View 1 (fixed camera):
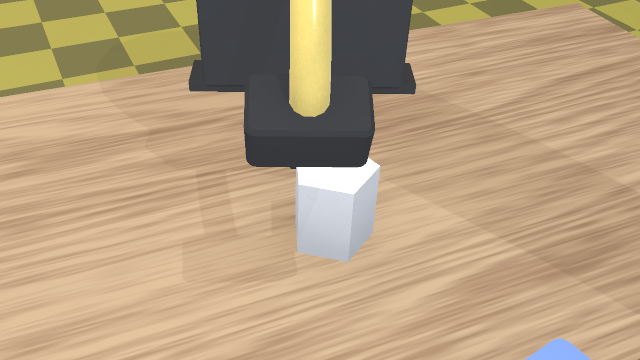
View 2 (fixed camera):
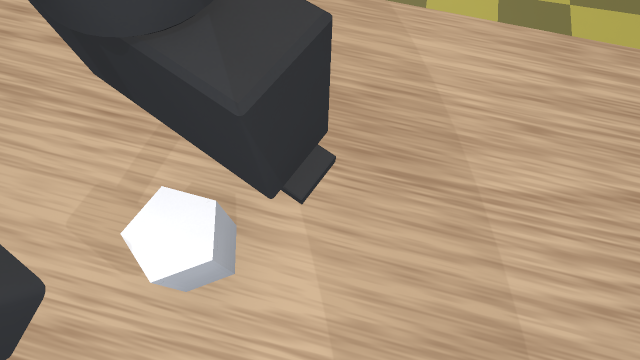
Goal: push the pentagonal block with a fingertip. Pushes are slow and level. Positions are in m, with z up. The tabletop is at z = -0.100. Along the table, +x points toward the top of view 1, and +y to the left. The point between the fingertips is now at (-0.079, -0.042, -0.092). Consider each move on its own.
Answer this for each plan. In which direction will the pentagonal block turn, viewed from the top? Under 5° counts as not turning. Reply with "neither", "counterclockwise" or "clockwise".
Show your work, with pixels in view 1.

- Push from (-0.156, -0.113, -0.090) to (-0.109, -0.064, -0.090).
Center of mass: (332, 201)
Path: (455, 266) to (343, 197)
Looking along the push, its line passes 0.016 m right of the center of mass.
Pushing on the right turns it counterclockwise.
Answer: counterclockwise

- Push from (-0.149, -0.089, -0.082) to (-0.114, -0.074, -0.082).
Center of mass: (332, 201)
Path: (402, 242) to (365, 191)
Looking along the push, its line passes 0.020 m right of the center of mass.
Pushing on the right turns it counterclockwise.
Answer: counterclockwise
